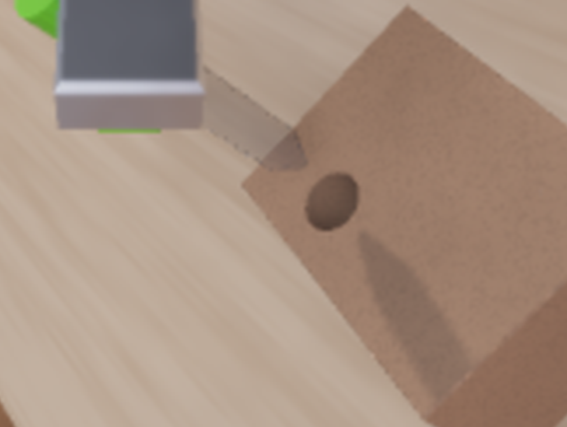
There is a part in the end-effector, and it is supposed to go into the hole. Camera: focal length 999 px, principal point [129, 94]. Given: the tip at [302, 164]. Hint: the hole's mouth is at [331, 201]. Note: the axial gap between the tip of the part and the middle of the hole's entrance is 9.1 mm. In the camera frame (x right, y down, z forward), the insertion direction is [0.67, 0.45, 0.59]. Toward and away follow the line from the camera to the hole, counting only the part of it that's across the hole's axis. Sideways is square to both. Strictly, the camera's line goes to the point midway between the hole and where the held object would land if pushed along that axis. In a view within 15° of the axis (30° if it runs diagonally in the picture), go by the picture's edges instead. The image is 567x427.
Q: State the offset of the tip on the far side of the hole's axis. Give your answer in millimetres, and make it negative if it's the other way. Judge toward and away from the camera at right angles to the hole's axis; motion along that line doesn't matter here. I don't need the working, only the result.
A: 3.1
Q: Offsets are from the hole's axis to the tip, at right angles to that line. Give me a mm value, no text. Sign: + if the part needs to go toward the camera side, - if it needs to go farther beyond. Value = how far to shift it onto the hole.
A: 3.1
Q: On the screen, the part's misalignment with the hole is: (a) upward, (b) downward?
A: (a) upward
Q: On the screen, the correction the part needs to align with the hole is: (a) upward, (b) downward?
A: (b) downward
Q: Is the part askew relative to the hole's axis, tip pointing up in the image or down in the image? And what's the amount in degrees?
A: 1° up
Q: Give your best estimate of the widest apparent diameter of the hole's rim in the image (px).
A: 63
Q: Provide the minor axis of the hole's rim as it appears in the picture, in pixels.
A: 49
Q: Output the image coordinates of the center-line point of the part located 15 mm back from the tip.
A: [255, 131]
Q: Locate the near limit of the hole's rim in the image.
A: [352, 215]
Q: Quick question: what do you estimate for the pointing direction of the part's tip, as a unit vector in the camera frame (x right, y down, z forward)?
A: [0.67, 0.42, 0.61]
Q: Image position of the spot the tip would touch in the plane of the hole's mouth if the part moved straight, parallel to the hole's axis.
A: [329, 183]
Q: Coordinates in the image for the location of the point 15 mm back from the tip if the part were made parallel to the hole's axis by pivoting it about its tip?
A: [254, 129]
